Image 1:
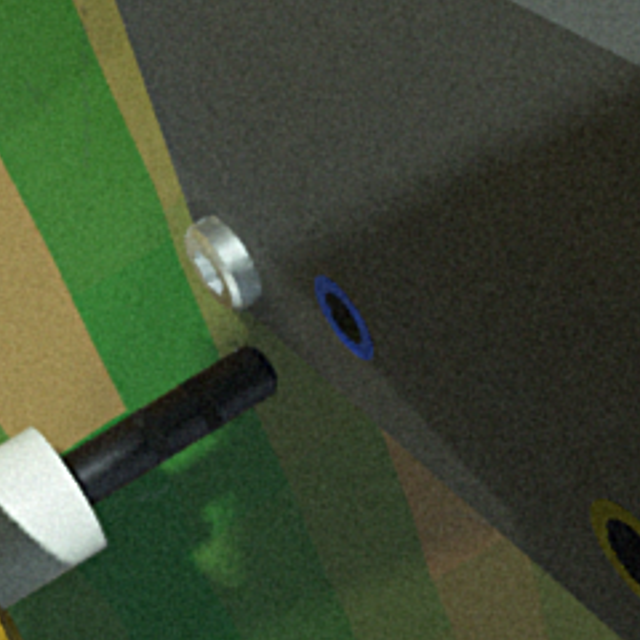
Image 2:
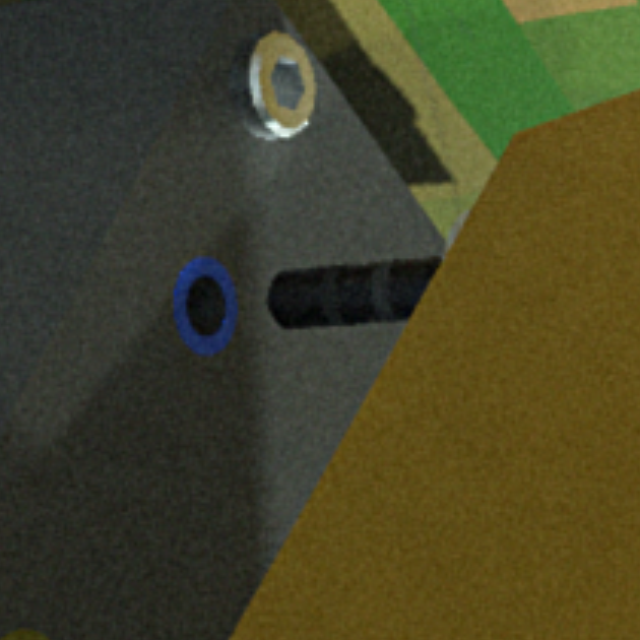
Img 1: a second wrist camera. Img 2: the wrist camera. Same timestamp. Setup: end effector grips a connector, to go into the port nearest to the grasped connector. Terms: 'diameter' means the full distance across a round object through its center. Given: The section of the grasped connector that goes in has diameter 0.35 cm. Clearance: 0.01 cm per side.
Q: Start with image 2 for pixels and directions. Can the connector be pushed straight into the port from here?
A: Yes. It's lined up and straight, so slide it straight in.
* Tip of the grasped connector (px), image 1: (266, 365)
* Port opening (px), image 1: (344, 317)
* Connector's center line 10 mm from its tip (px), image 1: (124, 452)
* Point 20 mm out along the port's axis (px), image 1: (60, 490)
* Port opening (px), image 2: (205, 306)
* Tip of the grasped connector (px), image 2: (279, 300)
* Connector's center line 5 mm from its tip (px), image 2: (350, 294)
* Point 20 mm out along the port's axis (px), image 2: (491, 284)
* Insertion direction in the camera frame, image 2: [-0.88, 0.10, 0.46]
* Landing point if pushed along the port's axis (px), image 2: (205, 306)
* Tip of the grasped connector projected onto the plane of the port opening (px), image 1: (344, 317)
